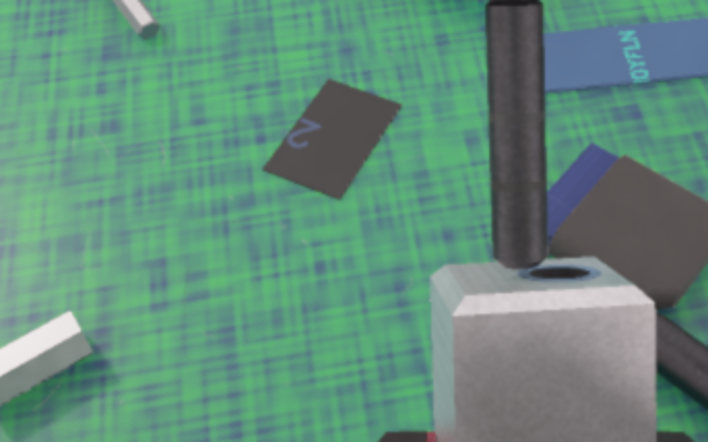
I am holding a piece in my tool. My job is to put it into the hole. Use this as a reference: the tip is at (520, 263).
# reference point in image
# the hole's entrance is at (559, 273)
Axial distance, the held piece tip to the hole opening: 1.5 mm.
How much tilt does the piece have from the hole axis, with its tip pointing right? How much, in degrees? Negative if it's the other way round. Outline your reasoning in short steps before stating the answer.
Tip at (520, 263)
20 mm back along its center line: (516, 87)
If it were straight, that would be at (517, 85)
The difference has a component of 0.6 px left
At about 9.07 px/mm, that's 0.6 / 9.07 = 0.1 mm
Its tail end leans asin(0.1 / 20) = 0° that way
So: 0
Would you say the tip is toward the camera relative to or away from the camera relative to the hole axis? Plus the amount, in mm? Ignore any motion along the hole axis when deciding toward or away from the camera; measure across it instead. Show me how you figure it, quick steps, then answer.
Tip at (520, 263), hole at (559, 273)
Gap along the axis ≈ 1.5 mm
Pushed straight in, it lands at (520, 277)
Its miss has a component of 3.4 px toward the camera
Scale that way ≈ 1.85 px/mm
Offset = 3.4 / 1.85 = 1.8 mm
So: 1.8 mm toward
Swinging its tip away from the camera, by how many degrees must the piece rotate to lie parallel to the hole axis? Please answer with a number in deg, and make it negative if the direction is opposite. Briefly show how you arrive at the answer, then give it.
If it were straight, the piece would be seen about 79° from end-on
It's seen about 73° from end-on
Its tail end leans 79 - 73 = 6° toward the camera, so its tip points away from the camera
So: -6
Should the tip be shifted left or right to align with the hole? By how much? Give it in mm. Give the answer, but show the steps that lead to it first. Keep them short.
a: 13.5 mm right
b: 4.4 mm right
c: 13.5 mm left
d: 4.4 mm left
Tip at (520, 263), hole at (559, 273)
Gap along the axis ≈ 1.5 mm
Pushed straight in, it lands at (520, 277)
Its miss has a component of 38.6 px left
Scale that way ≈ 8.83 px/mm
Offset = 38.6 / 8.83 = 4.4 mm
So: b
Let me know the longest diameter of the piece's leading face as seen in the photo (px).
39
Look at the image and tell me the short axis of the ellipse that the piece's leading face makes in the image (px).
12
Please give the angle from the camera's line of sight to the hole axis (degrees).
78
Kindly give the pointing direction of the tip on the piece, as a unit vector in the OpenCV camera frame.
[0.03, 0.98, 0.17]
